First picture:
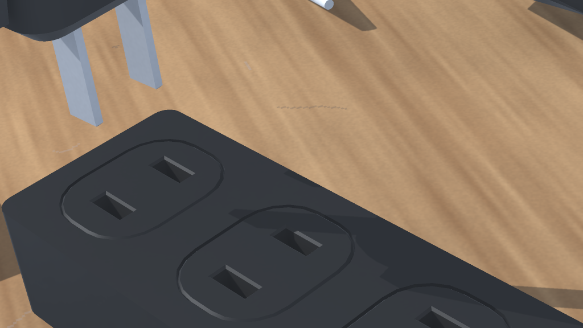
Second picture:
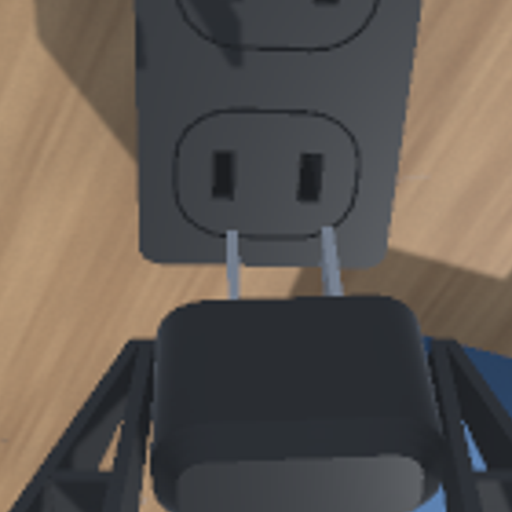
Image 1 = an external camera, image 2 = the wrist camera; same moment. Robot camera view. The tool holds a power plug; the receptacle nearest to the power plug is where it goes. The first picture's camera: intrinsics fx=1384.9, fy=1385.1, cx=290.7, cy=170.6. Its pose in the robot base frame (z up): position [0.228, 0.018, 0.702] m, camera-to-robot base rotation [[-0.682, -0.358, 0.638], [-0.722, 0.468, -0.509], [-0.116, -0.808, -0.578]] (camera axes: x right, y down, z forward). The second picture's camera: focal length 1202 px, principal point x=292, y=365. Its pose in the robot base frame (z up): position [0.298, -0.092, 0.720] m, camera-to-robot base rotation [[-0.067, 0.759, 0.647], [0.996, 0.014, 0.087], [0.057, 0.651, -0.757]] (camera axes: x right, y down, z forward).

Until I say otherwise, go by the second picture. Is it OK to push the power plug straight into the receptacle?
No. Roll the power plug 4 deg clockwise, as seen from its back end. Shift the power plug 1.0 mm to the left. Then guide it straight in.

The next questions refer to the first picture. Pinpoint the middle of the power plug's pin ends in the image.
x=117, y=101

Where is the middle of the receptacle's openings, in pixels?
x=142, y=187

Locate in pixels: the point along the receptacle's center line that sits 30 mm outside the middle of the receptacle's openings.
x=107, y=31

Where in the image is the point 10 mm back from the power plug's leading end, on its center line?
x=105, y=47

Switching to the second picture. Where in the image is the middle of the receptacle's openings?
x=266, y=176

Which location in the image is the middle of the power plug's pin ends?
x=279, y=246

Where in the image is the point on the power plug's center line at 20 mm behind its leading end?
x=287, y=340

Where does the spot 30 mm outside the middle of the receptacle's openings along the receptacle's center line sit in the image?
x=276, y=302

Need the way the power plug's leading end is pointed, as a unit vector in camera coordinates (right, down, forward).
[-0.06, -0.65, 0.76]

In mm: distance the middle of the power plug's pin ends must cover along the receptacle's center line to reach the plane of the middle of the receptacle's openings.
17.6 mm

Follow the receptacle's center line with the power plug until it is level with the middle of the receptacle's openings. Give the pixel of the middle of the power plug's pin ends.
x=273, y=177

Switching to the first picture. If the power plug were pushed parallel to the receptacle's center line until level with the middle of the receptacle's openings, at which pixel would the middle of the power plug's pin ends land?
x=137, y=189

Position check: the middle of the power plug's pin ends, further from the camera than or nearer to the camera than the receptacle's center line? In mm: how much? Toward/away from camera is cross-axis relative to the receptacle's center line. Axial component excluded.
0.5 mm nearer
